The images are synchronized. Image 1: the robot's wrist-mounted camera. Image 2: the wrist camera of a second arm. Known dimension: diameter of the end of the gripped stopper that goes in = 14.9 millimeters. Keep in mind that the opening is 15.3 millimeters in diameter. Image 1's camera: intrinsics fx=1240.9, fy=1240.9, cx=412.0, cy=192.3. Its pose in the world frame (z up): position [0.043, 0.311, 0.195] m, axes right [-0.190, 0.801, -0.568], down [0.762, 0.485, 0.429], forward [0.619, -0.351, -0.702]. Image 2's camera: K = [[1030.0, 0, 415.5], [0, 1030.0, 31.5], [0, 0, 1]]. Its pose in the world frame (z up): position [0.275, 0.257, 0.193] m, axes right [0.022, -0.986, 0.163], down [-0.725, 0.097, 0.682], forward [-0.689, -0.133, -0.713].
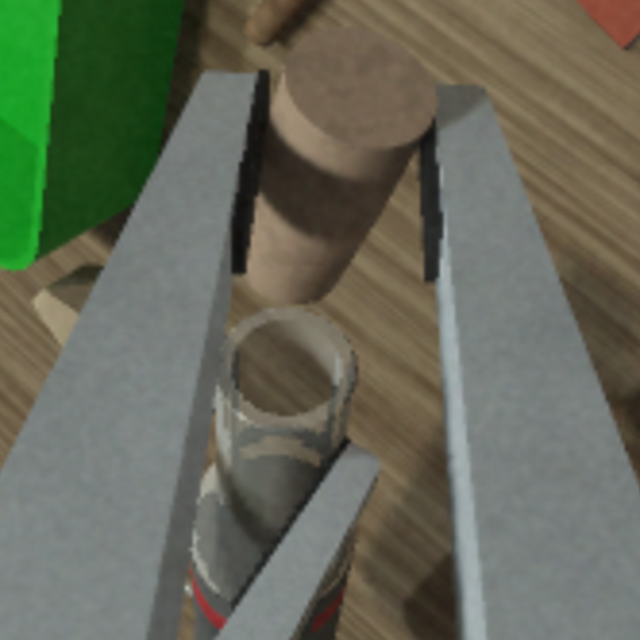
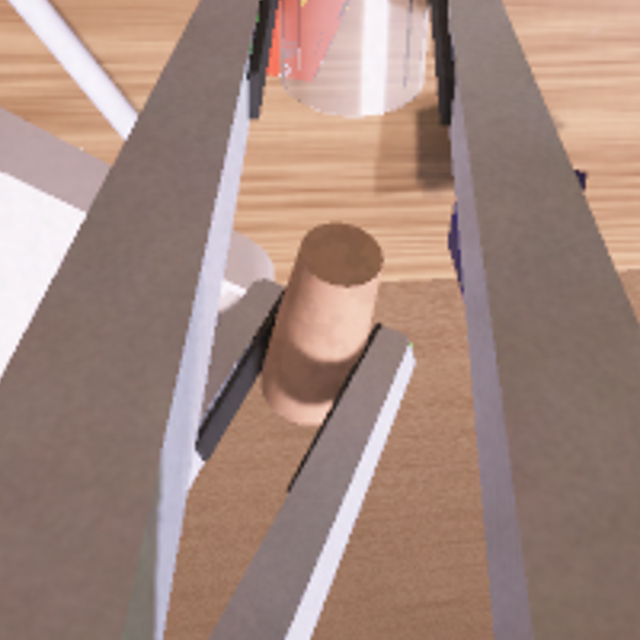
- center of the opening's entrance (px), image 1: (286, 366)
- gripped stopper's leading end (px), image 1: (289, 258)
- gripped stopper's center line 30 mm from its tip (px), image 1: (356, 97)
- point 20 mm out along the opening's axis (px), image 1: (293, 288)
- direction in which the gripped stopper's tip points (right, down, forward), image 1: [-0.30, 0.58, 0.76]
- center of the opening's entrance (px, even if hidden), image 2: (352, 77)
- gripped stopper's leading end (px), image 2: (342, 254)
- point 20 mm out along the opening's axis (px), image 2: (348, 190)
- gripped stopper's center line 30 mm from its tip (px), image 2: (309, 375)
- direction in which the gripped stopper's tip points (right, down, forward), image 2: [0.22, -0.80, -0.56]
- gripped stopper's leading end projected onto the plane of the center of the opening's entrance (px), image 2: (347, 86)
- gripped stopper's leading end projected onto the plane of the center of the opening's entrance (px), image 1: (280, 381)
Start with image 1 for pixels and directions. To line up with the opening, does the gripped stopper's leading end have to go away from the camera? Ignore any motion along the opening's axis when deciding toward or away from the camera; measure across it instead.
yes
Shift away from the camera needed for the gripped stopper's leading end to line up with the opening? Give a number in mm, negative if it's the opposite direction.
2.4
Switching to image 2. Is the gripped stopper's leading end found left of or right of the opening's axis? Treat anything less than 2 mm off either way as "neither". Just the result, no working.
neither
